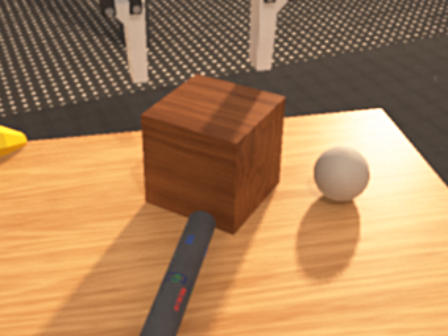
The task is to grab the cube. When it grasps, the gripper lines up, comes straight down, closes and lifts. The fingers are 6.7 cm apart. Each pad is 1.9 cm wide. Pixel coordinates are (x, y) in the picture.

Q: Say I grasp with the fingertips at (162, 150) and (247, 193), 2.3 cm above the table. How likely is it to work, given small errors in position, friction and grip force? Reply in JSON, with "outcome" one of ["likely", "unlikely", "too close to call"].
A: {"outcome": "too close to call"}
